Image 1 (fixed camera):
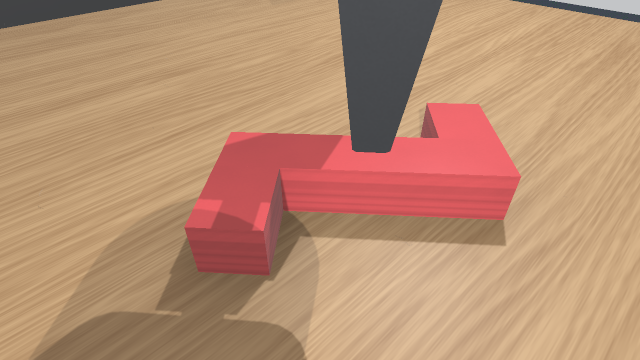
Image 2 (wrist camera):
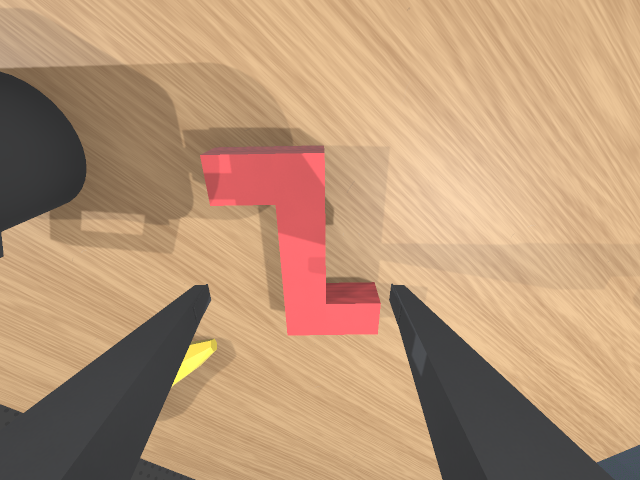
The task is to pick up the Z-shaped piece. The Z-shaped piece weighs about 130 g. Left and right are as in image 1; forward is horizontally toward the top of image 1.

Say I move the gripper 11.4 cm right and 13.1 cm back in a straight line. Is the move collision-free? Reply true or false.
true
